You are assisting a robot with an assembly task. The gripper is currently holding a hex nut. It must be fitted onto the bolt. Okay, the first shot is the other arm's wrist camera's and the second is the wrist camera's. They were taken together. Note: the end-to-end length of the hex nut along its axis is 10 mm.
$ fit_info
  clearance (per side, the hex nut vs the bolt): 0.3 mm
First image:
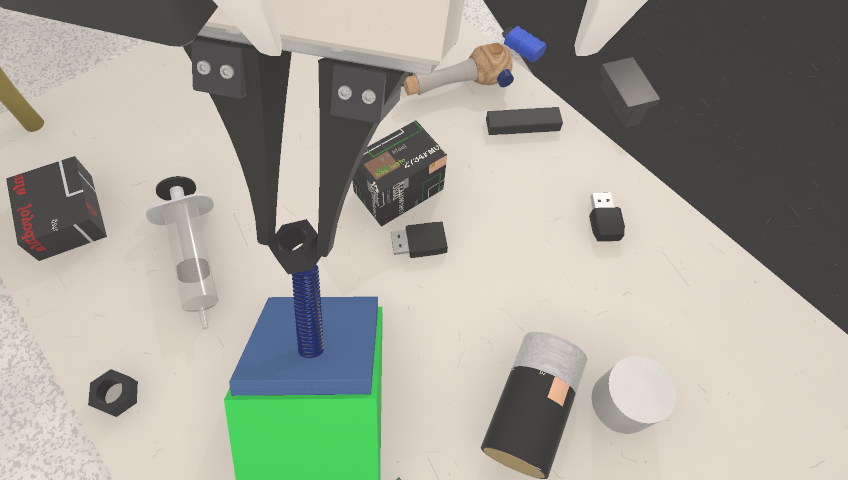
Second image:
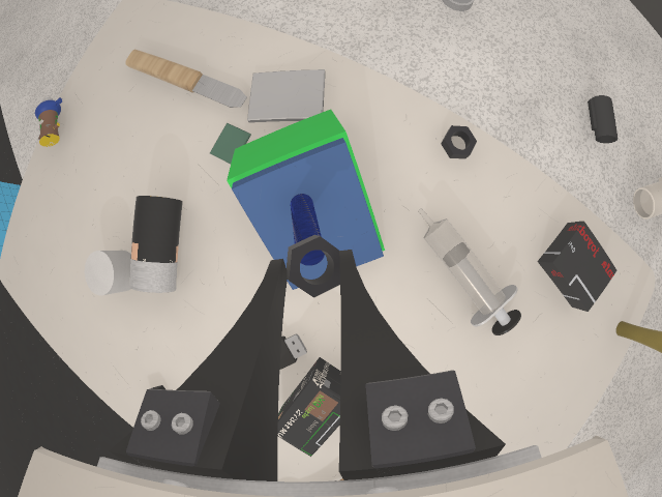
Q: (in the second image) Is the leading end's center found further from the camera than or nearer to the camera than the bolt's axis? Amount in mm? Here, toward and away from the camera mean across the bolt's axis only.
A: 1.8 mm nearer

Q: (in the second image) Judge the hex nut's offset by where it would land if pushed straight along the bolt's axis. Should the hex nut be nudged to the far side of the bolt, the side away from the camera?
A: Yes

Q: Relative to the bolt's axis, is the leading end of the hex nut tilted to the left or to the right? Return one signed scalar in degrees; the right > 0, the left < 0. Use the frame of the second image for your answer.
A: -10

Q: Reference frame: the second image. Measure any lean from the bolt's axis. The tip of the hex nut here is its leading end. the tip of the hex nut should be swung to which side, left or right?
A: right

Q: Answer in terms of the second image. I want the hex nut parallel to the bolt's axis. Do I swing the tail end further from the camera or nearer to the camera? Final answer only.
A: Further

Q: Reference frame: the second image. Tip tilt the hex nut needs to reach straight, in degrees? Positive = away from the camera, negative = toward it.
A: -31°

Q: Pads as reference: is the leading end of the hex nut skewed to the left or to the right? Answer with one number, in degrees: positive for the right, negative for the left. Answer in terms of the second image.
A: -19
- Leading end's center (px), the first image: (302, 254)
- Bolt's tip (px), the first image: (304, 267)
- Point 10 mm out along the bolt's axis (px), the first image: (303, 246)
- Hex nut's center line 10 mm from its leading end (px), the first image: (292, 239)
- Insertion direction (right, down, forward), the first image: [0.00, 0.93, 0.38]
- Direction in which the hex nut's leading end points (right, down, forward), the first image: [0.27, 0.61, 0.74]
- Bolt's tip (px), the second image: (310, 255)
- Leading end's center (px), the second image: (311, 263)
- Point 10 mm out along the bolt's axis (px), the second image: (313, 271)
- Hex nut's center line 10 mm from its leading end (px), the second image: (317, 267)
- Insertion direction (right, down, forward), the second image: [-0.16, -0.61, 0.78]
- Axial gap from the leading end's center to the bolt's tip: 7.0 mm
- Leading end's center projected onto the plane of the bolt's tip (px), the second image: (309, 252)
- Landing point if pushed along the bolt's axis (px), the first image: (303, 269)

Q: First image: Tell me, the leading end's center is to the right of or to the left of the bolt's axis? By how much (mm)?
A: 0.5 mm left

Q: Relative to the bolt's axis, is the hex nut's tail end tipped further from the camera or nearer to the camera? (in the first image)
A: Nearer
